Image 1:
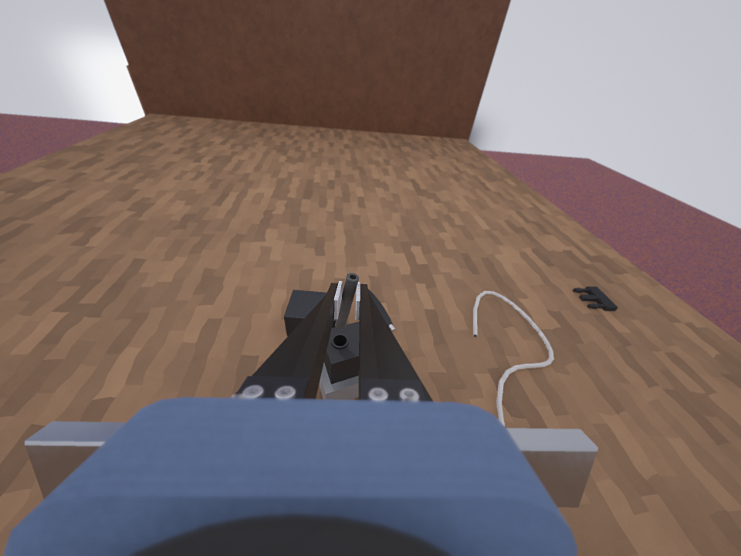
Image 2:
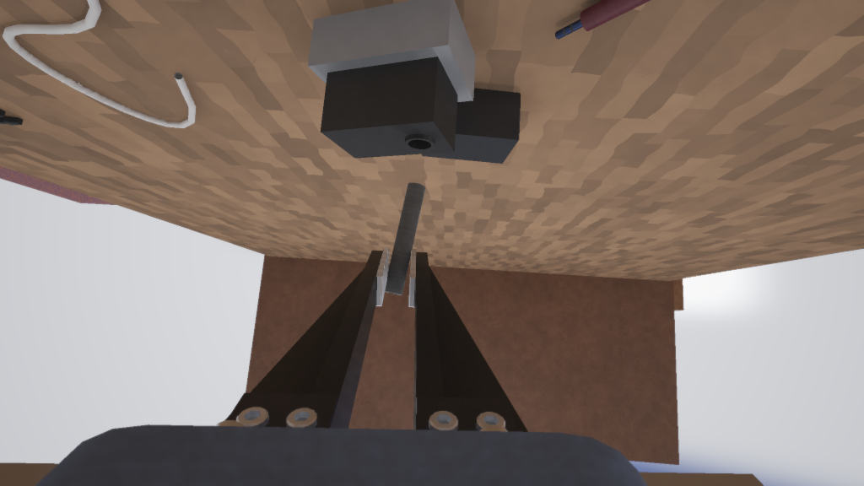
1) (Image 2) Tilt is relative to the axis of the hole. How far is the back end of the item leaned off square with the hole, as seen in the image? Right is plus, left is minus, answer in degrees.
-8°
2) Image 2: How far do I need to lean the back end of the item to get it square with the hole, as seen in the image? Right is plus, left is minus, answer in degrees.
8°
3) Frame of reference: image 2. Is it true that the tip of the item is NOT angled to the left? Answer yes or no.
yes
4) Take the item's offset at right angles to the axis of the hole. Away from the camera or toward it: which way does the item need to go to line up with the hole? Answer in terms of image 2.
away
